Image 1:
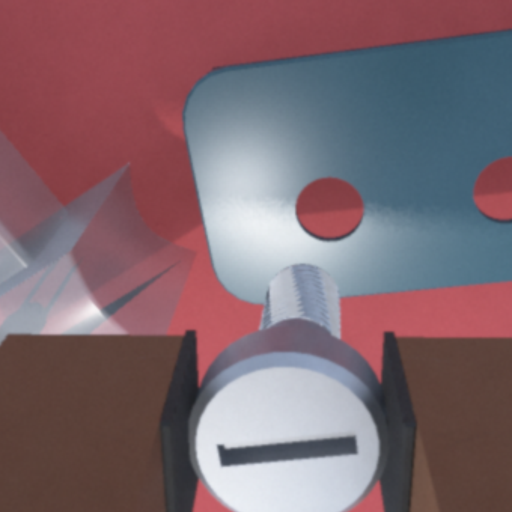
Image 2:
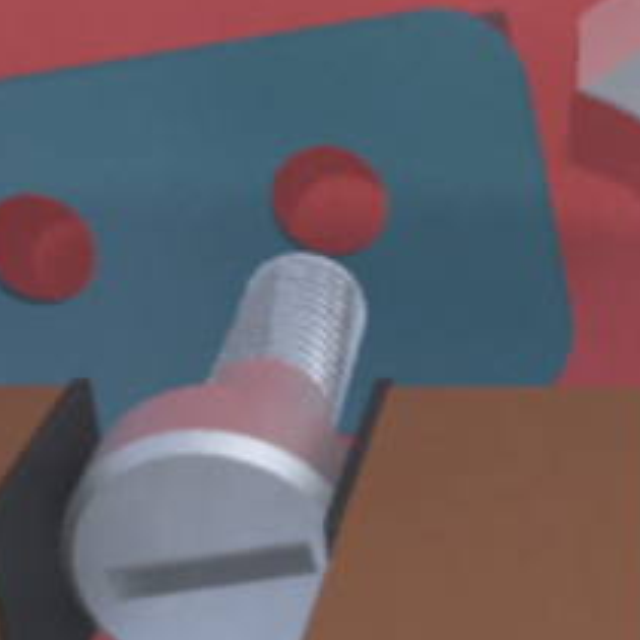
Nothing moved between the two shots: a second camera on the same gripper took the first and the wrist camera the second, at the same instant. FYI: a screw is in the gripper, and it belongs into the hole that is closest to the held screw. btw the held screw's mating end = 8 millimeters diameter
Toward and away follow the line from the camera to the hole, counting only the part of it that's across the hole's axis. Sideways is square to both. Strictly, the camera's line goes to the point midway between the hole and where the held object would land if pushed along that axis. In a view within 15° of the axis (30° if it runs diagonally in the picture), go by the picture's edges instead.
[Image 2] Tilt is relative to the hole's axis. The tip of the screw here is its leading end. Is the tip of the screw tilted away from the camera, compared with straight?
No
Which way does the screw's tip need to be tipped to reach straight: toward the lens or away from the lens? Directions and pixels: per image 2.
Away from the lens, by 6°.
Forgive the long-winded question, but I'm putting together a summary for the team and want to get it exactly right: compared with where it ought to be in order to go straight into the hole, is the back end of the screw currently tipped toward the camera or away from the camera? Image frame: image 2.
Away
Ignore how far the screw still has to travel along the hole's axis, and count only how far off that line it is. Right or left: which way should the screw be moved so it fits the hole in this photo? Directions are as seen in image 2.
left
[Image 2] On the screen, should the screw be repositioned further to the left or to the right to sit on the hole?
It should be repositioned further to the left.
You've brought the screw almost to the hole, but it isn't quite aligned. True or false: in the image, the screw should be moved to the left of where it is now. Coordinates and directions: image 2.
True
